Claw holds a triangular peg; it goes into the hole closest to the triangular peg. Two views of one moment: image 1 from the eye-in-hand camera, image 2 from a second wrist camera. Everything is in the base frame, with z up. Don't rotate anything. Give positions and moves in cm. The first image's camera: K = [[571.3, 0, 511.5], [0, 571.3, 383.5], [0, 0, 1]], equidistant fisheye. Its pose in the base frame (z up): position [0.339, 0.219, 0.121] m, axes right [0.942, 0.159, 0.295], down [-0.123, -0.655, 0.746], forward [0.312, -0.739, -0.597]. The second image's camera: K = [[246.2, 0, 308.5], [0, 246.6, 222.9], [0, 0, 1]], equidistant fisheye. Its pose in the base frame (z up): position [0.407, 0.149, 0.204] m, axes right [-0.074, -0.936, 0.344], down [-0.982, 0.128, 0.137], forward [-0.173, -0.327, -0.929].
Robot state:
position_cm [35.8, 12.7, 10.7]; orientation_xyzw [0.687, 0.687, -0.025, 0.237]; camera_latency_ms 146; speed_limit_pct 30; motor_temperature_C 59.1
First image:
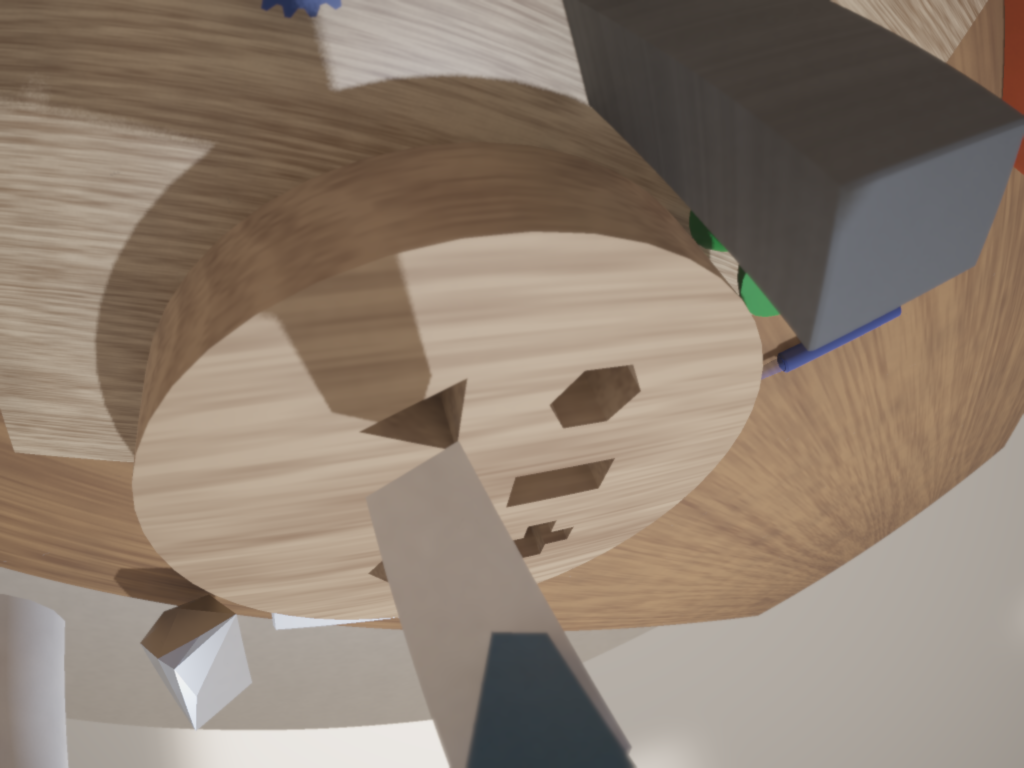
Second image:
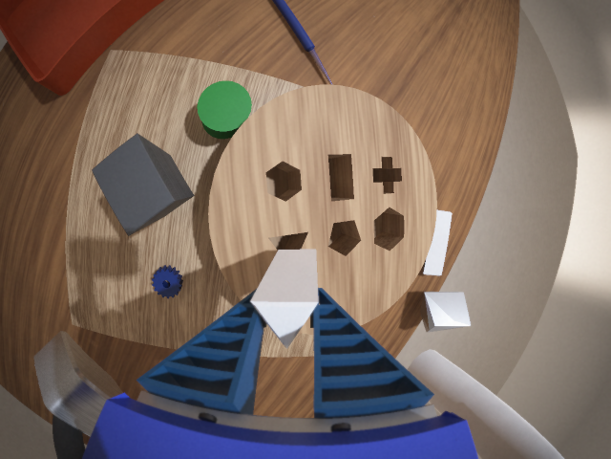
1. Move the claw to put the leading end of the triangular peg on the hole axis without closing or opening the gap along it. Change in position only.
[0.4, 0.0, 0.0]
